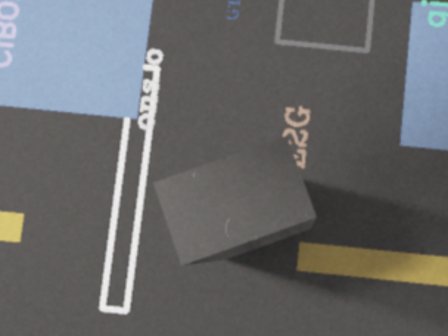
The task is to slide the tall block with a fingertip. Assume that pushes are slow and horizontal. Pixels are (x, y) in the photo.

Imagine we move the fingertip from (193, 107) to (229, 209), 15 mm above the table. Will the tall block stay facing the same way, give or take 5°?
No.
